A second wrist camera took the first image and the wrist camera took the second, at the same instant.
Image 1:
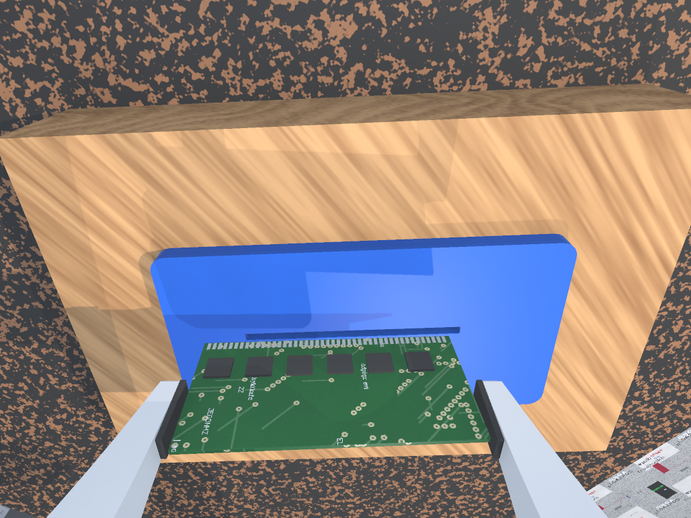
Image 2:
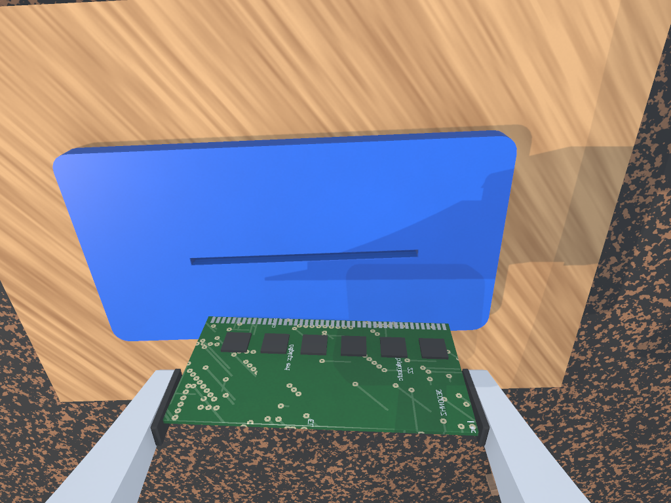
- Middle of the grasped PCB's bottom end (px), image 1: [328, 340]
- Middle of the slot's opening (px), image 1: [352, 333]
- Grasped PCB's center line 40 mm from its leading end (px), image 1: [331, 424]
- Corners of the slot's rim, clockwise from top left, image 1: [246, 334], [458, 327], [457, 333], [247, 340]
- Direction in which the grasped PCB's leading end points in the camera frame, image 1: [-0.05, -0.48, 0.88]
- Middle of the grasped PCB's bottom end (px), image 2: [327, 321]
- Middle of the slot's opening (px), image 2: [303, 257]
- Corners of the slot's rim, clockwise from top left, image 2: [191, 258], [416, 250], [416, 257], [193, 265]
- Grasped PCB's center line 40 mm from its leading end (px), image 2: [320, 405]
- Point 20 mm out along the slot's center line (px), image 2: [300, 284]
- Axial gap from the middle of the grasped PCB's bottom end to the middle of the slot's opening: 22.8 mm
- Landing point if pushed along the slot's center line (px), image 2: [327, 287]
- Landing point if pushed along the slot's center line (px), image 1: [329, 305]
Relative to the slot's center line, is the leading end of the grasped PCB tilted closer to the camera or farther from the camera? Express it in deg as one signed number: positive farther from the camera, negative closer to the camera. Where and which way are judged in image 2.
-1.5
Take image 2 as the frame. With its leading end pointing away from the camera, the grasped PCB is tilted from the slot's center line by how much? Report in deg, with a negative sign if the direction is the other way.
-1.5
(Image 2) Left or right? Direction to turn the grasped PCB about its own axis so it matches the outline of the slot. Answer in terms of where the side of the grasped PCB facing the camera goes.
Left
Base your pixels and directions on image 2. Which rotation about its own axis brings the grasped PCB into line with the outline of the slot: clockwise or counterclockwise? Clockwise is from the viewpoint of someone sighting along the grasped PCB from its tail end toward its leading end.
Counterclockwise
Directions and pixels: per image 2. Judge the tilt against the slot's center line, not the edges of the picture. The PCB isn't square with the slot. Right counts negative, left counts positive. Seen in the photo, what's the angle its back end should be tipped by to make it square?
-2.6°
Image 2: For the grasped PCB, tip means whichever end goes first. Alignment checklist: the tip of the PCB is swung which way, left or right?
right
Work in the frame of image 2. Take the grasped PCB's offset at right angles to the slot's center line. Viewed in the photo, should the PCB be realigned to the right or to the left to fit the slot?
Left
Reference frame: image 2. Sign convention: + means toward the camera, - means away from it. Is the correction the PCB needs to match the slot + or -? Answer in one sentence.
The correction is +.
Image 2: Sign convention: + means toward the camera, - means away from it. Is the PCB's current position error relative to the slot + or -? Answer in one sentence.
The error is -.
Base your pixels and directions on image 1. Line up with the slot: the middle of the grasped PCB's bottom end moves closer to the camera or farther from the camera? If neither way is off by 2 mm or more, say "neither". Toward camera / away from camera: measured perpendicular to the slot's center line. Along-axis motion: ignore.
Farther
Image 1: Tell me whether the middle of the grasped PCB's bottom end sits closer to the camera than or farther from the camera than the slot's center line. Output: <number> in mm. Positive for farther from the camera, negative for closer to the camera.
-15.0
